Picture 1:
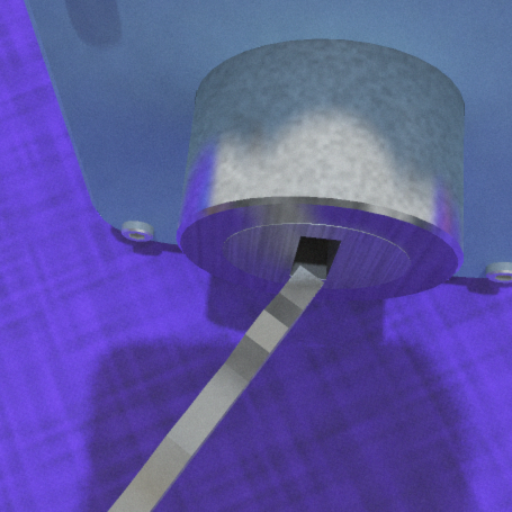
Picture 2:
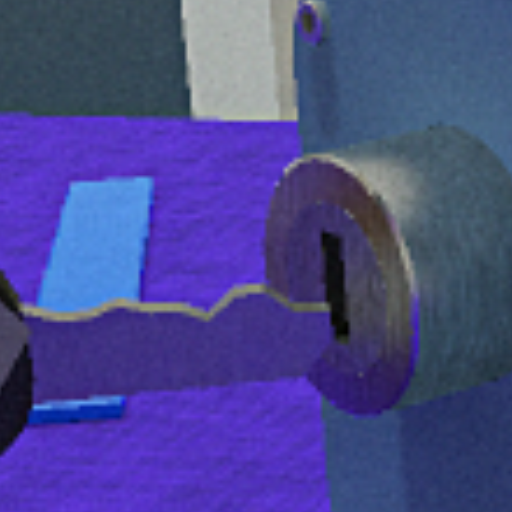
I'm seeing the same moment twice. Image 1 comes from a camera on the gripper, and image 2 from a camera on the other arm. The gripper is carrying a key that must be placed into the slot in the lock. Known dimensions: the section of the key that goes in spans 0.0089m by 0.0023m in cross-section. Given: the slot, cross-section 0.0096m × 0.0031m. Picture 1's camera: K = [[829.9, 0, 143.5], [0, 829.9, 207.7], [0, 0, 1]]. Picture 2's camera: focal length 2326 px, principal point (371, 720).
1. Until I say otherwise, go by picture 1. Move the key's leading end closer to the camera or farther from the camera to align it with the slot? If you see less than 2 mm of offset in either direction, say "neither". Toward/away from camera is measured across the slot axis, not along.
Closer
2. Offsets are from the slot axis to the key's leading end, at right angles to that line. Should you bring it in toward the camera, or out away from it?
In toward the camera
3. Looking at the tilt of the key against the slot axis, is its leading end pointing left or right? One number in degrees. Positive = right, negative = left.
30.6
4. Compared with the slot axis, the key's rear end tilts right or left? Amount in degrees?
Left, 30.6°
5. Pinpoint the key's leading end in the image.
(309, 278)
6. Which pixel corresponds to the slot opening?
(314, 258)
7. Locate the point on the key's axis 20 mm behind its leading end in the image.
(159, 474)
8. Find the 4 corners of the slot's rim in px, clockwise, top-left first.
(300, 235), (341, 239), (325, 279), (289, 275)
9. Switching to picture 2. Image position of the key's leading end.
(330, 320)
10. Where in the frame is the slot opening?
(335, 288)
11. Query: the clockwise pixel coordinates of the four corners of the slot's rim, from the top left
(320, 229), (342, 236), (350, 346), (329, 339)
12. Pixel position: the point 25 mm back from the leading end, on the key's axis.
(37, 350)
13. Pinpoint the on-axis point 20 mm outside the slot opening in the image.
(134, 342)
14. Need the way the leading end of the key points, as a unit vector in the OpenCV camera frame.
[0.99, -0.11, 0.05]
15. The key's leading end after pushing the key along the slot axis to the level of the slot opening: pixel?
(337, 318)
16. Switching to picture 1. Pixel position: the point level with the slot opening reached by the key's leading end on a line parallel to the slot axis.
(310, 269)
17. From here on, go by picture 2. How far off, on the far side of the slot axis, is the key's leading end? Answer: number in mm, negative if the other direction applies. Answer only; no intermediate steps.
0.9
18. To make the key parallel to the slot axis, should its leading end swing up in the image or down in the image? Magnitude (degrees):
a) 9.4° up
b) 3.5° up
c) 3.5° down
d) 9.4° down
a
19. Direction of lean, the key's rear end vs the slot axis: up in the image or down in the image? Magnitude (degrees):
Up, 9.4°
